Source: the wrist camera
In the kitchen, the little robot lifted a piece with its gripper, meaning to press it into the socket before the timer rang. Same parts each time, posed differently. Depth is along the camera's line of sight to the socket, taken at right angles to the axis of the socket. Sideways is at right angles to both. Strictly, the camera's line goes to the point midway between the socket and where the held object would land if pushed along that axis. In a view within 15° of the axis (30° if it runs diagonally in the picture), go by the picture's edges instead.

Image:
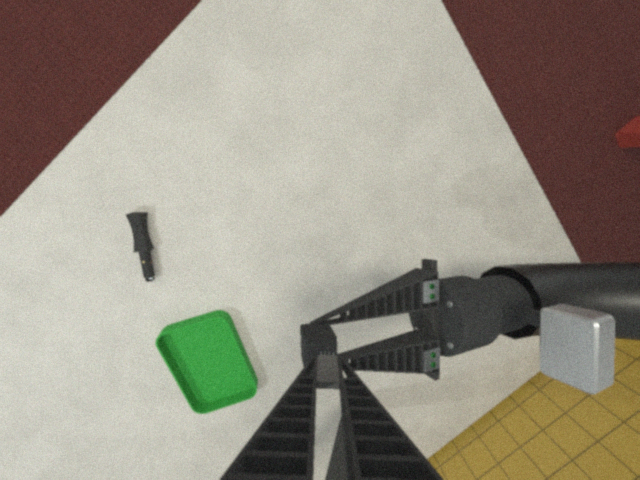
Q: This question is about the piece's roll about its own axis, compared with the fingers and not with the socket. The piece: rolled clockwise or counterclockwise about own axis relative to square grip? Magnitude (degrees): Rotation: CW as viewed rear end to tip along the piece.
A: 0°

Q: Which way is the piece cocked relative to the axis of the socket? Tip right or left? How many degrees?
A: 10° right

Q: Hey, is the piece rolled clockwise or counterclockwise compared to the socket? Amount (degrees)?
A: 4° clockwise

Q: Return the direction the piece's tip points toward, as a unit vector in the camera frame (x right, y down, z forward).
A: [0.01, -0.04, 1.00]

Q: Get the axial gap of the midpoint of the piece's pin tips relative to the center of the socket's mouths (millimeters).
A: 5.7

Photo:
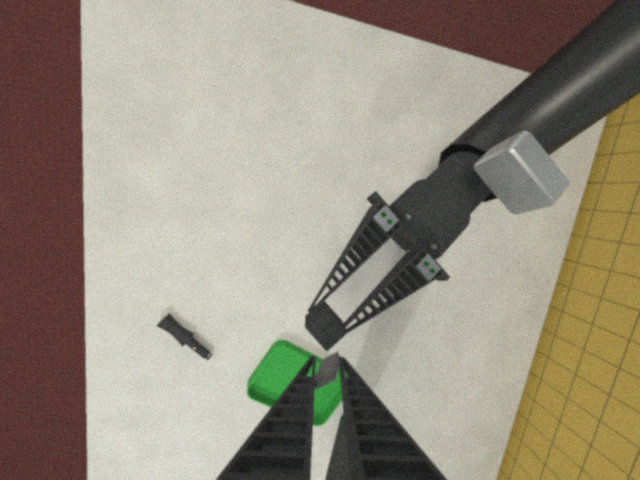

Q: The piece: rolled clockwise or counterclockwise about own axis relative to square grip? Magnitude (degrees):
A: 32° counterclockwise

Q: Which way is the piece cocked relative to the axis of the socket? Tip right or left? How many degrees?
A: 11° right

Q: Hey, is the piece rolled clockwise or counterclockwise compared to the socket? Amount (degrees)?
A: 11° clockwise

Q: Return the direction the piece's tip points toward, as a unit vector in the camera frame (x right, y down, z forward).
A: [0.16, 0.03, 0.99]

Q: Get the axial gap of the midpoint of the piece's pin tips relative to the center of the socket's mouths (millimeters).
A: 30.2

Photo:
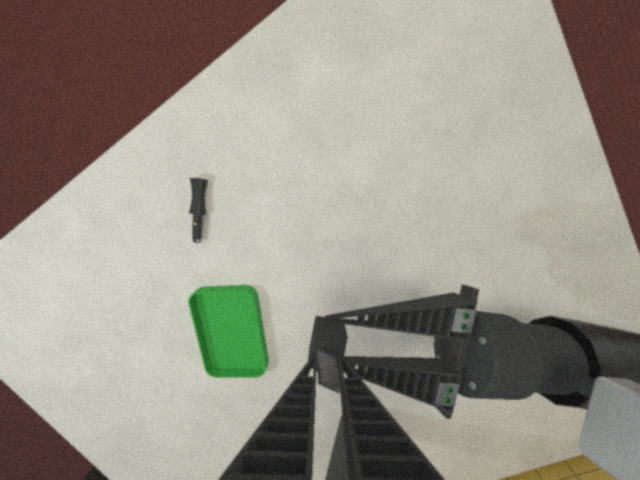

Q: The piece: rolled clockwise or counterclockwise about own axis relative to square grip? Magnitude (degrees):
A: 25° clockwise

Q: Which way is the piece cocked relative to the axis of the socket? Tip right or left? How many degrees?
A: 3° left

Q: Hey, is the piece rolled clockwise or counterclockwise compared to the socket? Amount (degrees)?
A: 16° clockwise

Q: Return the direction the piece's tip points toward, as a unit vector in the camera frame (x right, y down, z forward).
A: [-0.05, -0.06, 1.00]

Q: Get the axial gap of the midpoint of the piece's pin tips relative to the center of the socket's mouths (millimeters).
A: 0.4

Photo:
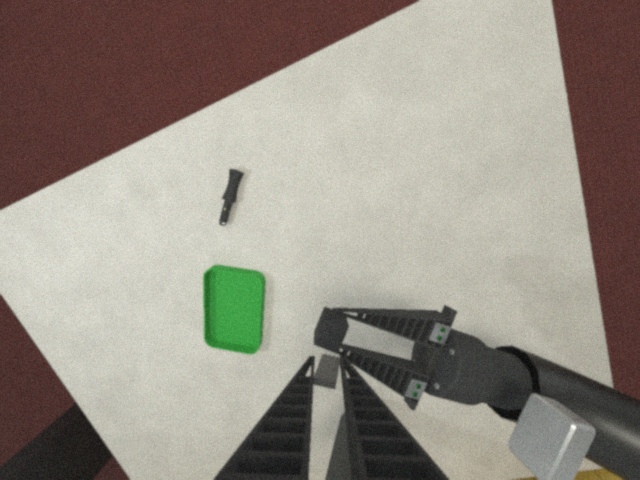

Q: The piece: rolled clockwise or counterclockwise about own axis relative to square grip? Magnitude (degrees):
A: 6° clockwise

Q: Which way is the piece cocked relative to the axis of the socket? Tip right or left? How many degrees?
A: 9° right

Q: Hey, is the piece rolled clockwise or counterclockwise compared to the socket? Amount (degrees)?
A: 15° counterclockwise

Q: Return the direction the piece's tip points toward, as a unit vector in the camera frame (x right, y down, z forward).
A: [0.16, -0.01, 0.99]

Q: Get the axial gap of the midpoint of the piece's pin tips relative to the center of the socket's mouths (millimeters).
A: 46.0

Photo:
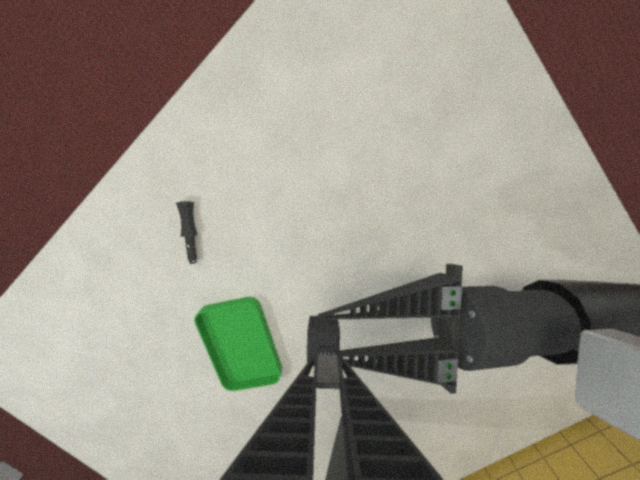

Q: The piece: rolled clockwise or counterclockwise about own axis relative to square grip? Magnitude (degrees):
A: 0°

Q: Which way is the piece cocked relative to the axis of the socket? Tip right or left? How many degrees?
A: 0°

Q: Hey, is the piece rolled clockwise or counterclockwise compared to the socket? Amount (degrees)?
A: 0°

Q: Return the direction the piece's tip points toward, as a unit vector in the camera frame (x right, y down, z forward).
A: [0.01, -0.04, 1.00]

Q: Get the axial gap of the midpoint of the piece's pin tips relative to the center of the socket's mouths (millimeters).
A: 8.2

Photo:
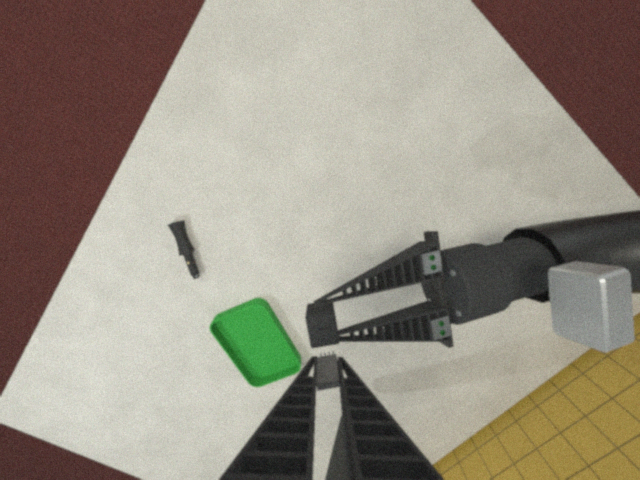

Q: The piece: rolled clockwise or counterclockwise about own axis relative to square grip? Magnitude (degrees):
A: 12° counterclockwise

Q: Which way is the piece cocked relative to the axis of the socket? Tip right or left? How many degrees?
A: 0°

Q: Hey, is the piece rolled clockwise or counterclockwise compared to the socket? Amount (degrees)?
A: 1° counterclockwise

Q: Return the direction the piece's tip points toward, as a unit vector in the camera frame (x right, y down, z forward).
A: [0.01, -0.04, 1.00]

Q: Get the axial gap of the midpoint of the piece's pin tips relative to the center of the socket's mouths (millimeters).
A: 27.6

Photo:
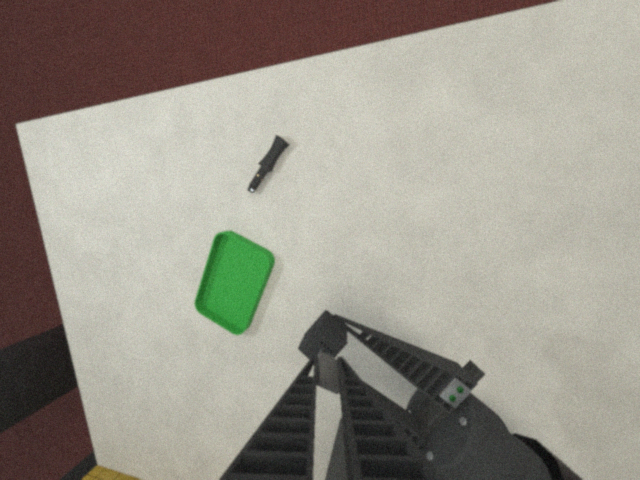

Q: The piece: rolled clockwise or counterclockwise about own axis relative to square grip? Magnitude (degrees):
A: 24° clockwise

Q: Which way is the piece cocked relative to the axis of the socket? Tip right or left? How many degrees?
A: 7° left

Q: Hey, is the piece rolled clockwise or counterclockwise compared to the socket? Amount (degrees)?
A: 15° counterclockwise

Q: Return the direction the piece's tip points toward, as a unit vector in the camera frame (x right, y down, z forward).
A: [0.00, -0.08, 1.00]

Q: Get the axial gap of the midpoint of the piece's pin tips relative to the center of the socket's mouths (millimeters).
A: 2.9

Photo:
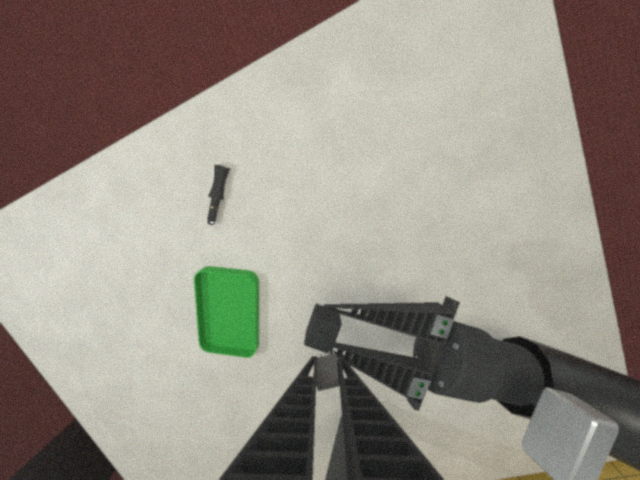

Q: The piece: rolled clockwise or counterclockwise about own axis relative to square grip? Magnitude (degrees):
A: 15° counterclockwise

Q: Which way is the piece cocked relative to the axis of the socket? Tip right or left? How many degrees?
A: 0°

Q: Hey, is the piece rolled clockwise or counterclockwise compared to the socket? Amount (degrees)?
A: 33° counterclockwise

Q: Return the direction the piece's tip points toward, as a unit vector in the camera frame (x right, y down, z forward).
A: [0.01, -0.04, 1.00]

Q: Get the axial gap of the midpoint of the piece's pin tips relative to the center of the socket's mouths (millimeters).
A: 28.4
